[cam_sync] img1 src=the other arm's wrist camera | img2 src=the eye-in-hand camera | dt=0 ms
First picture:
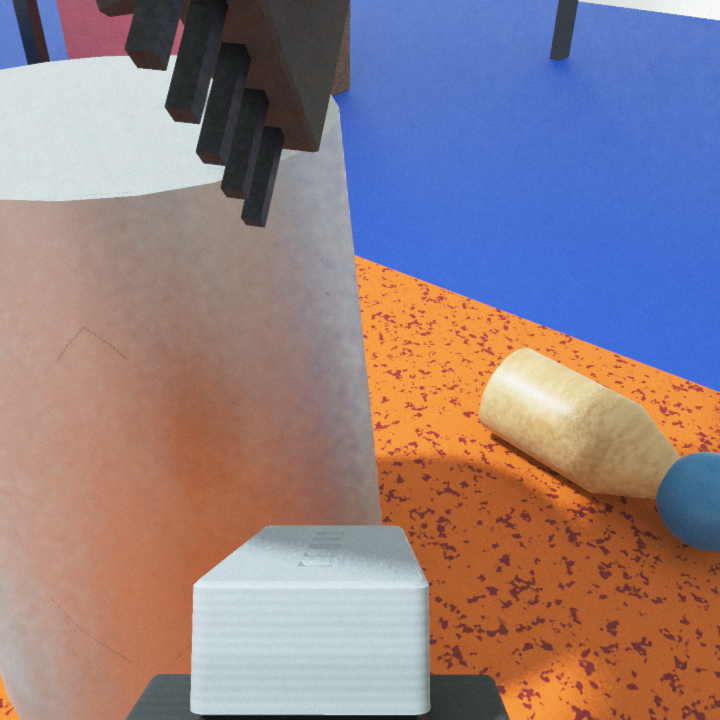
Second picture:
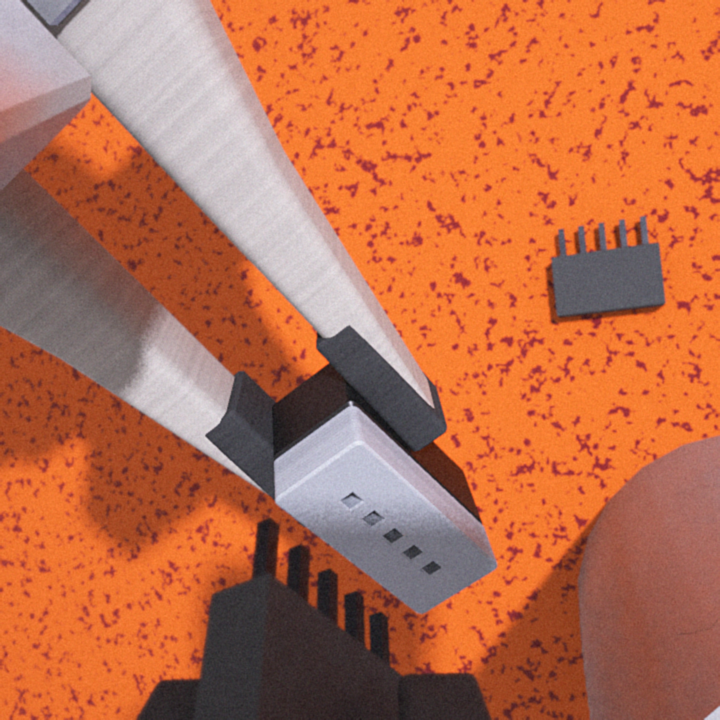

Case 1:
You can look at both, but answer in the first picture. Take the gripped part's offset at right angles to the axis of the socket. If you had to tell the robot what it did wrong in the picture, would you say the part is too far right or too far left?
I'd say it's too far left.
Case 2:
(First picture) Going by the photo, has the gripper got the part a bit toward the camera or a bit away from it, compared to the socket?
A bit toward the camera, 25 mm.
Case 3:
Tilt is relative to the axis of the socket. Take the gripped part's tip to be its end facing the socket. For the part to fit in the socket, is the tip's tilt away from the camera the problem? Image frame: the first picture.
No
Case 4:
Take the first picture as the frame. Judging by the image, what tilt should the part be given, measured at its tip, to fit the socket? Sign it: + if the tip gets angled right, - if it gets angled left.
10.7°
